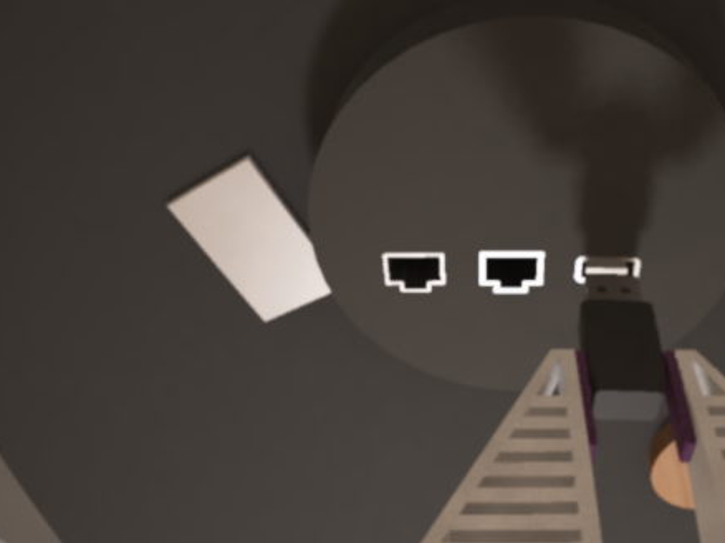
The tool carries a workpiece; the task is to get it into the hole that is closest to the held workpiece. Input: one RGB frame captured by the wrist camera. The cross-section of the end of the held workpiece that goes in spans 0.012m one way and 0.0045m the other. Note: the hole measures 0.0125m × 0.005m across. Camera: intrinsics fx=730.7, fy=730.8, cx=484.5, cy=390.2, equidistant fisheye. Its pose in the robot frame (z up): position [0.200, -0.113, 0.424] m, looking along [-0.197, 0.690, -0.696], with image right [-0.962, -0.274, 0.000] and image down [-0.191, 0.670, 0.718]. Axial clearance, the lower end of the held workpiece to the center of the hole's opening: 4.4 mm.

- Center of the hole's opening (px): [607, 269]
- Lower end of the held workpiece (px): [610, 282]
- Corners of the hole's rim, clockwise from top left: [581, 260], [635, 261], [633, 279], [579, 278]
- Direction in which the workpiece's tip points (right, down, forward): [0.04, -0.72, 0.70]
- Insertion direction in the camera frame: [0.00, -0.72, 0.70]
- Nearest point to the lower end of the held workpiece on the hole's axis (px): [610, 281]
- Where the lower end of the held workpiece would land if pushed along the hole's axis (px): [607, 270]
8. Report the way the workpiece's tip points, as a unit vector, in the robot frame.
[-0.04, -0.01, -1.00]
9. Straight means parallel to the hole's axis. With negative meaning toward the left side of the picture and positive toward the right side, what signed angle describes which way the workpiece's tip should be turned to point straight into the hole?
-2°
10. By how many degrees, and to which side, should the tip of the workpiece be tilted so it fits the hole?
2° to the left
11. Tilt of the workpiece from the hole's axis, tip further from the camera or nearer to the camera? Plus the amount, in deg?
Further, 1 deg
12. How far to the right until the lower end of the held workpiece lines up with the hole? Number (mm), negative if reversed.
0.0
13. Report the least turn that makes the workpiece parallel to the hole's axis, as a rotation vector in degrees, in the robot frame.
[1, -2, 0]
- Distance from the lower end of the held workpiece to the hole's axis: 0.2 mm
